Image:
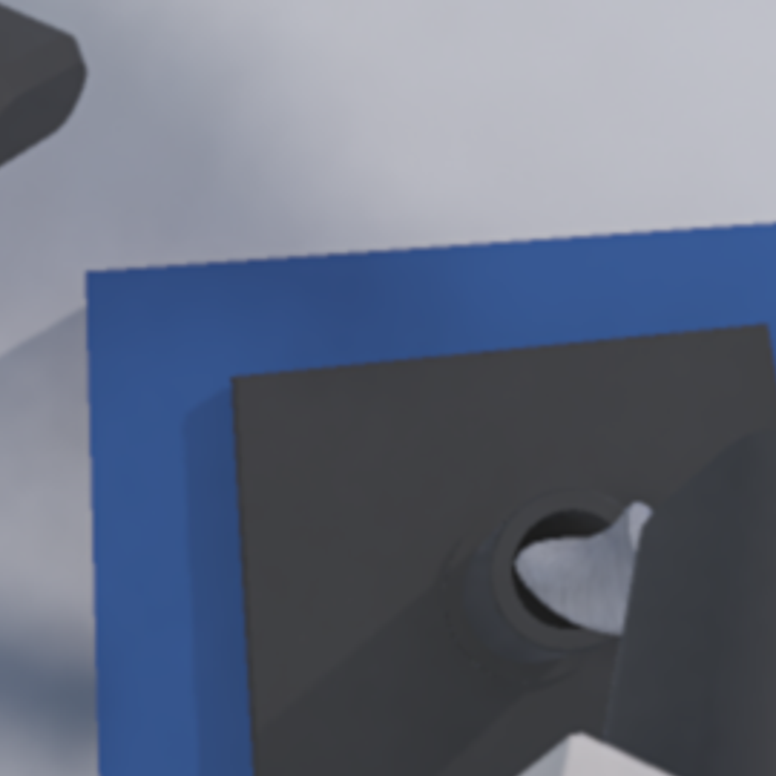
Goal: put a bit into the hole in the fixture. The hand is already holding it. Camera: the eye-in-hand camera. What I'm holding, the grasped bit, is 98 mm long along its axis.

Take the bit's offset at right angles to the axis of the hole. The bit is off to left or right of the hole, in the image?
Left

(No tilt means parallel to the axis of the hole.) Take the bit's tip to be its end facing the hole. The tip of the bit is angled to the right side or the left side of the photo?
It is angled to the left side.

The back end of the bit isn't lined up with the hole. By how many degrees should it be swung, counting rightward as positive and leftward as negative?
-13°

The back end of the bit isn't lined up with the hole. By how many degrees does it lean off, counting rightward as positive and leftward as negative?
+13°

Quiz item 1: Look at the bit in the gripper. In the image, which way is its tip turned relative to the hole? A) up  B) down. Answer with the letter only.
A
